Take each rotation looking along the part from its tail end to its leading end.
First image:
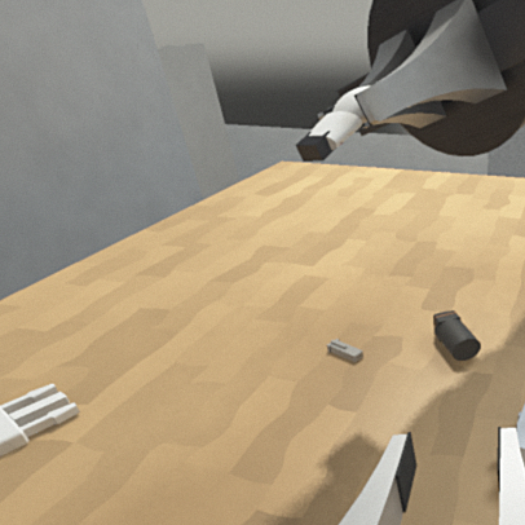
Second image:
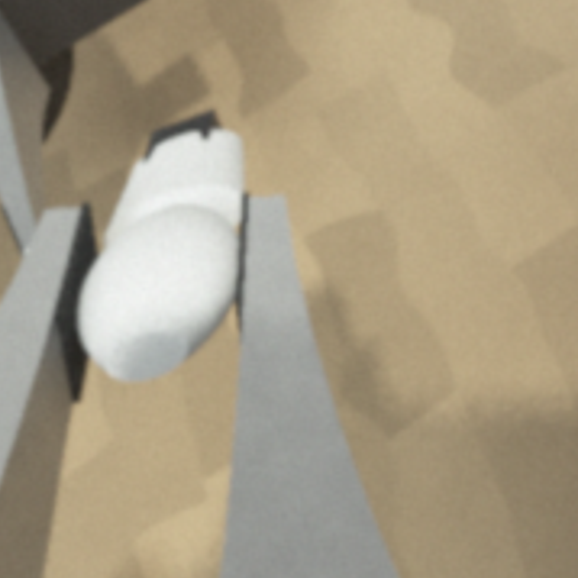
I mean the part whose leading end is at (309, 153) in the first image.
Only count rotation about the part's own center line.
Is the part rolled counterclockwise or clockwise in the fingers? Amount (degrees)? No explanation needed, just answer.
counterclockwise, 17.6 degrees

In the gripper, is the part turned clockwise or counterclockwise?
counterclockwise
